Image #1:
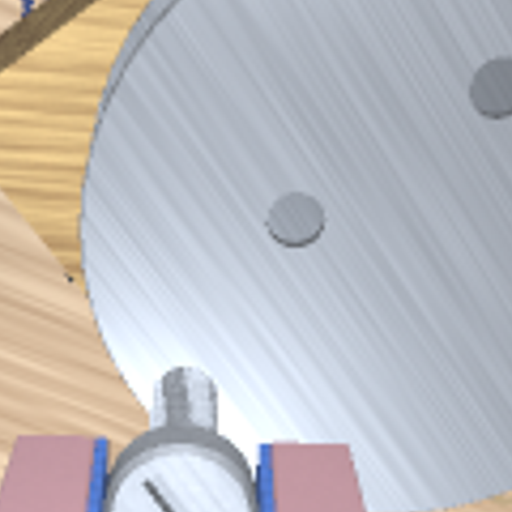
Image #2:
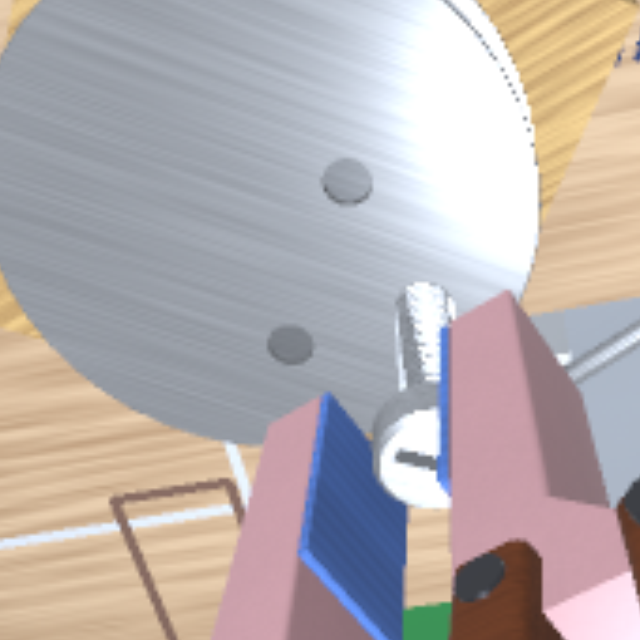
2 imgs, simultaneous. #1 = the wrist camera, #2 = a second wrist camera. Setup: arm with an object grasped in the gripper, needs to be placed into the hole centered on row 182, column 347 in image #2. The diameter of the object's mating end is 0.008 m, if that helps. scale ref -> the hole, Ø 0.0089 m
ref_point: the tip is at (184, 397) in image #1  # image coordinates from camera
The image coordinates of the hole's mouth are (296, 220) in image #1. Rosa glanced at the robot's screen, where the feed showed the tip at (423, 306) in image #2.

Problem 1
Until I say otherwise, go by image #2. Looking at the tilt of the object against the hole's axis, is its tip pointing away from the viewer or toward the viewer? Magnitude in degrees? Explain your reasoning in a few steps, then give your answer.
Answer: If it were straight, the object would be seen about 28° from end-on
It's seen about 34° from end-on
Its tail end leans 34 - 28 = 6° away from the viewer, so its tip points toward the viewer
So: 6° toward

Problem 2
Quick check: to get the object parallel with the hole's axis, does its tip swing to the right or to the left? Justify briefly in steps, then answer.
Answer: Tip at (423, 306)
20 mm back along its center line: (432, 398)
If it were straight, that would be at (421, 384)
The difference has a component of 13.0 px to the right
At about 8.24 px/mm, that's 13.0 / 8.24 = 1.6 mm
Its tail end leans asin(1.6 / 20) = 5° that way, so its tip points to the left
So: right

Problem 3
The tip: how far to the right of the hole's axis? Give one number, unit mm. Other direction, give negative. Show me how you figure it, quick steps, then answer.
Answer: Tip at (423, 306), hole at (347, 182)
Gap along the axis ≈ 60.6 mm
Pushed straight in, it lands at (429, 140)
Its miss has a component of 77.1 px to the right
Scale that way ≈ 5.73 px/mm
Offset = 77.1 / 5.73 = 13.5 mm
So: 13.5

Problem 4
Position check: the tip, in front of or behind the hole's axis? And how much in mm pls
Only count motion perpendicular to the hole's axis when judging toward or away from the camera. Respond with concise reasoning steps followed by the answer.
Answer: Image #2: tip at (423, 306), hole at (347, 182)
Image #1: tip at (184, 397), hole at (296, 220)
Let g be the gap along the axis, d the offset away from image #2's camera, and s the offset to the right in image #2
s ≈ 13.4 mm
In image #2 it looks 14.2 mm out along the axis: 0.39 g + 0.92 d - 0.07 s = 14.2
In image #1 it looks 18.2 mm out along the axis: 0.37 g - 0.58 d - 0.72 s = 18.2
Solving: g = 60.7 mm, d = -9.3 mm
So: 9.3 mm in front
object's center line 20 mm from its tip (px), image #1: (182, 466)
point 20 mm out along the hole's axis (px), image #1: (303, 273)
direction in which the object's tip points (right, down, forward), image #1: [0.01, -0.46, 0.89]
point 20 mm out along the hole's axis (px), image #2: (339, 230)
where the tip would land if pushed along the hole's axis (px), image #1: (190, 208)
